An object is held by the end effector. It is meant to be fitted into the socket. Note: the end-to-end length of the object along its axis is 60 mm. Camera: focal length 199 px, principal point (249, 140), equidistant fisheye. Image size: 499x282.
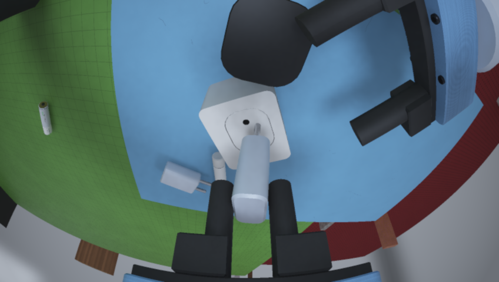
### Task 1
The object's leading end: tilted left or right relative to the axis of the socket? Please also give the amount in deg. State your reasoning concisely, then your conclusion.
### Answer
Leading end at (257, 135)
50 mm back along its center line: (251, 196)
If it were straight, that would be at (260, 195)
The difference has a component of 9.0 px left
At about 1.85 px/mm, that's 9.0 / 1.85 = 4.9 mm
Its tail end leans asin(4.9 / 50) = 6° that way, so its leading end points right
=> Right, 6°
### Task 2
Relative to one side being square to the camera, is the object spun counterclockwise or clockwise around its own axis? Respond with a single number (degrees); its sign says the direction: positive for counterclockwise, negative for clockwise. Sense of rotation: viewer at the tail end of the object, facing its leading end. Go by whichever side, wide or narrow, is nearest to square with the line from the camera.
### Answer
+3
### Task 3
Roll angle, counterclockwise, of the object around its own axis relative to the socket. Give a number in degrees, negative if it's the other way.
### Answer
-17
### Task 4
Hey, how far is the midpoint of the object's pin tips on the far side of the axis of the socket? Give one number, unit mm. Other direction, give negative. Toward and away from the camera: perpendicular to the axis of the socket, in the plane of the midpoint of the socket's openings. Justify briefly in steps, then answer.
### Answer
Leading end at (257, 135), socket at (250, 132)
Gap along the axis ≈ 2.4 mm
Pushed straight in, it lands at (257, 133)
Its miss has a component of 1.4 px to the far side
Scale that way ≈ 1.07 px/mm
Offset = 1.4 / 1.07 = 1.3 mm
=> +1.3
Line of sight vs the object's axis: 41°
